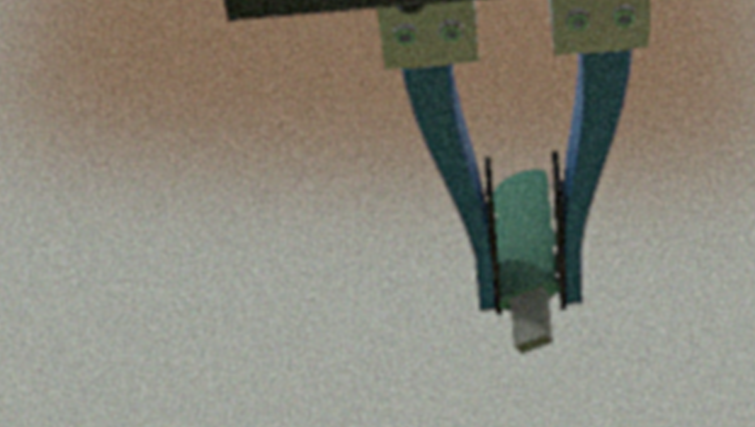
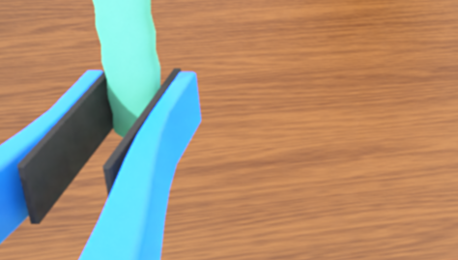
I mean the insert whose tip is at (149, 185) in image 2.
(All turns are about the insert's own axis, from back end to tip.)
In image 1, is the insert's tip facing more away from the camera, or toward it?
Toward
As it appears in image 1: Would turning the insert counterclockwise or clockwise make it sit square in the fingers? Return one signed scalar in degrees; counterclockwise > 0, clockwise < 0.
-25
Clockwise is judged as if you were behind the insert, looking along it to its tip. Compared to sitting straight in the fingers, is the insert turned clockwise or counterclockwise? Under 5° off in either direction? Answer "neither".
Clockwise
